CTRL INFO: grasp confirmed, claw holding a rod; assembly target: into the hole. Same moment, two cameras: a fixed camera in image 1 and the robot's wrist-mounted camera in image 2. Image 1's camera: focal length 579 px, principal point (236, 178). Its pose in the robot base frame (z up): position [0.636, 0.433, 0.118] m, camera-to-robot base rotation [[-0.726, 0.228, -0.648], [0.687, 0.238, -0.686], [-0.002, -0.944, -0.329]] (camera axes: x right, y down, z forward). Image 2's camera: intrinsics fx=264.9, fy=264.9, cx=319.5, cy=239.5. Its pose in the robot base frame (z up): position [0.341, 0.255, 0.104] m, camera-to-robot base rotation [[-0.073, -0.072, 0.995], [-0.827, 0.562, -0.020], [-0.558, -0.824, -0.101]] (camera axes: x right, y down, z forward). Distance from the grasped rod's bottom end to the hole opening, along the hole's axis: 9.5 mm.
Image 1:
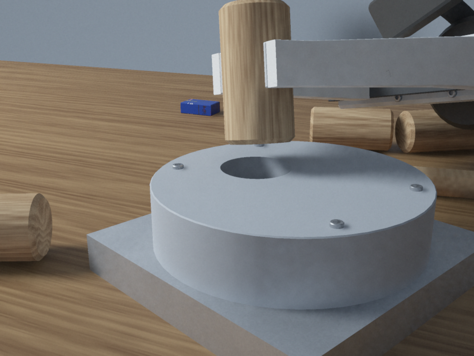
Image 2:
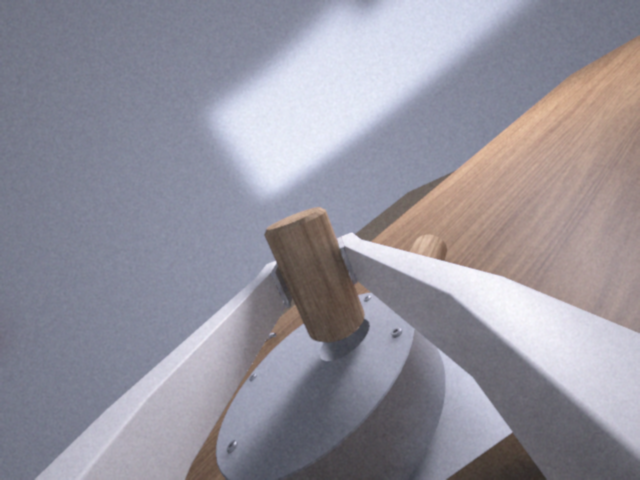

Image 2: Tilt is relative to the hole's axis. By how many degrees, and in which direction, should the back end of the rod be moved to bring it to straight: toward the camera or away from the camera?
9°, away from the camera

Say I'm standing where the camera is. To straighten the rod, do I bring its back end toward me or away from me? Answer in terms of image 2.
Away

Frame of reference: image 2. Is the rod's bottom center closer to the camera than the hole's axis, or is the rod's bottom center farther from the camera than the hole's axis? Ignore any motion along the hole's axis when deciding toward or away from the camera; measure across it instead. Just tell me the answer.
closer

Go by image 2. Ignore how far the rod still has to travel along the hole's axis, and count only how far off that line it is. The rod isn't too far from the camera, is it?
No, it isn't.

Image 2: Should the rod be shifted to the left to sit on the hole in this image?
Yes

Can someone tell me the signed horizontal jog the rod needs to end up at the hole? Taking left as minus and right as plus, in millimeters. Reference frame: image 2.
-1.0 mm

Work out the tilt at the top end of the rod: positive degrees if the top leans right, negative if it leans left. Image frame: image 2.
+11°

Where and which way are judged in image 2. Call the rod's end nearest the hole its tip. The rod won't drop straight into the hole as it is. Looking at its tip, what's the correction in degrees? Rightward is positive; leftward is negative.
+11°

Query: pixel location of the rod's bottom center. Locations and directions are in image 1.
(260, 143)

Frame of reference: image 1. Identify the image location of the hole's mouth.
(256, 167)

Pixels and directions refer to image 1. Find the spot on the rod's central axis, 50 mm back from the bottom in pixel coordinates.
(254, 22)

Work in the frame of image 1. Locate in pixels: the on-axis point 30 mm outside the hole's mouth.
(256, 96)

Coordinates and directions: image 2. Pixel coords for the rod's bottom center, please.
(337, 324)

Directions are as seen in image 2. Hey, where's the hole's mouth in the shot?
(344, 338)

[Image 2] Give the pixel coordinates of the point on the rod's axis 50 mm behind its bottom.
(299, 232)

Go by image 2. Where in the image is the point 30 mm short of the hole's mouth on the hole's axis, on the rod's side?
(311, 290)

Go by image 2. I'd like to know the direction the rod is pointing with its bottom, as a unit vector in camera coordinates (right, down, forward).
[0.36, 0.91, 0.23]

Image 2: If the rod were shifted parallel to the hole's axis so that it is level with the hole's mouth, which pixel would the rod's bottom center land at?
(347, 339)

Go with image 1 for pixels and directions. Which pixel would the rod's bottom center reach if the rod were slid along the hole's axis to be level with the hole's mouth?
(259, 164)
